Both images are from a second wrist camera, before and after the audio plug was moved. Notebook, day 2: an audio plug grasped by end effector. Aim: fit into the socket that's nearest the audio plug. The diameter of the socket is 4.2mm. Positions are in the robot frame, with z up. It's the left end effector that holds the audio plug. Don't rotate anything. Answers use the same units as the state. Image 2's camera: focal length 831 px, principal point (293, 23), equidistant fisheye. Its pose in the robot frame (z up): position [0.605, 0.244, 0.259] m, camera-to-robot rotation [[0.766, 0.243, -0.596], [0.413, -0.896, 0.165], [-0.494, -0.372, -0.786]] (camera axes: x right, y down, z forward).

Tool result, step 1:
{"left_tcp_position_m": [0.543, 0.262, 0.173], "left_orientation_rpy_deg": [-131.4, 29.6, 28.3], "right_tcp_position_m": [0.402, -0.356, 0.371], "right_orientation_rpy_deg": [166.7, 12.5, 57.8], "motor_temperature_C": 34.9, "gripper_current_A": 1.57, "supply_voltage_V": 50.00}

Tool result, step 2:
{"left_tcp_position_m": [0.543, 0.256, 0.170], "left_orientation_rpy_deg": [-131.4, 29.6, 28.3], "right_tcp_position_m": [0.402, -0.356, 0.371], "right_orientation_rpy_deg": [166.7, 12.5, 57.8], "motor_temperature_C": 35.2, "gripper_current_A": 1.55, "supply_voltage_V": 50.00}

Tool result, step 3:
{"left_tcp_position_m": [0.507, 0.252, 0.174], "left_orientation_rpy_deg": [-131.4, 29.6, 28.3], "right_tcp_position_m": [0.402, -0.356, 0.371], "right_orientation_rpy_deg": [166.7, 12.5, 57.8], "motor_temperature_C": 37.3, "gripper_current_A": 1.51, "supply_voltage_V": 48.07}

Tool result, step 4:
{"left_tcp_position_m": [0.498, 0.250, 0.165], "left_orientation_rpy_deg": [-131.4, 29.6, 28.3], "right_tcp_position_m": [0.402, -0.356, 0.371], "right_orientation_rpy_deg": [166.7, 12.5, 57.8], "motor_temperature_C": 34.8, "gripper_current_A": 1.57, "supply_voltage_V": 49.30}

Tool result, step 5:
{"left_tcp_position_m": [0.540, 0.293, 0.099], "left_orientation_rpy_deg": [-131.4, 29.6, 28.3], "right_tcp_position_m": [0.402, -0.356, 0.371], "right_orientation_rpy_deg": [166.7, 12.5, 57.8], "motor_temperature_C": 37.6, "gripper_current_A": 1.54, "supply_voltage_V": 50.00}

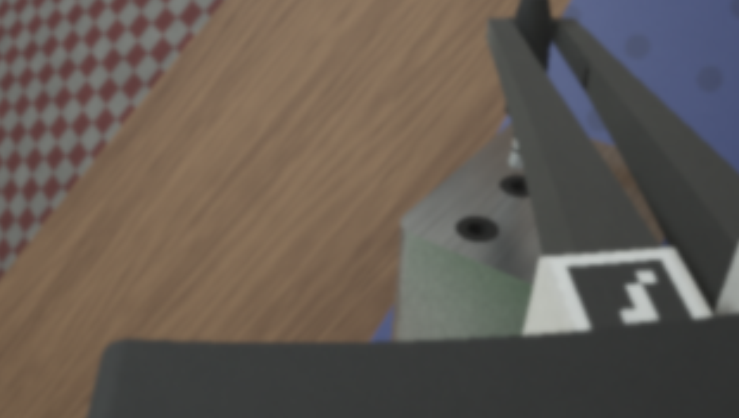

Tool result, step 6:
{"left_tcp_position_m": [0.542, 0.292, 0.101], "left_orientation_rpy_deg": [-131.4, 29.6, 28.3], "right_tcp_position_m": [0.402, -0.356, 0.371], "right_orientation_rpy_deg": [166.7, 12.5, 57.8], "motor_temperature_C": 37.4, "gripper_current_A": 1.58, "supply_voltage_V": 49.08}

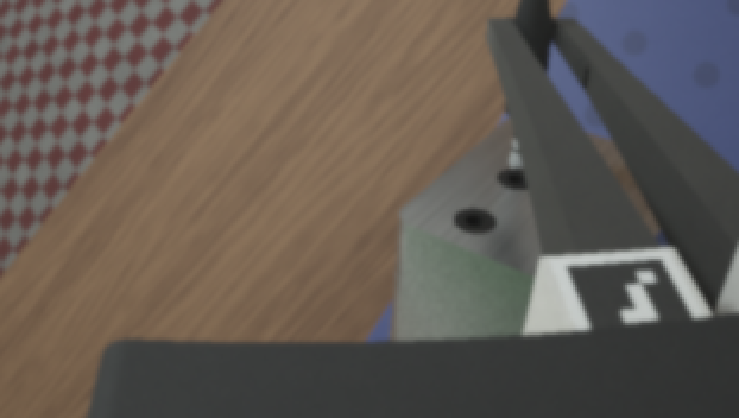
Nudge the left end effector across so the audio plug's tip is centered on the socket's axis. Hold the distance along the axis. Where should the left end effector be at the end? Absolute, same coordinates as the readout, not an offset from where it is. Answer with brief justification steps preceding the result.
Now at [0.542, 0.292, 0.101]
Move by [0.001, -0.001, 0.001]
x: 0.542 + 0.001 = 0.543
y: 0.292 - 0.001 = 0.291
z: 0.101 + 0.001 = 0.102
=> [0.543, 0.291, 0.102]

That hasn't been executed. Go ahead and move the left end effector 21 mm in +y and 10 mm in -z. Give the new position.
[0.542, 0.313, 0.091]

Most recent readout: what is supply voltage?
49.08 V

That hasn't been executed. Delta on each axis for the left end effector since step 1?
[-0.001, 0.030, -0.072]
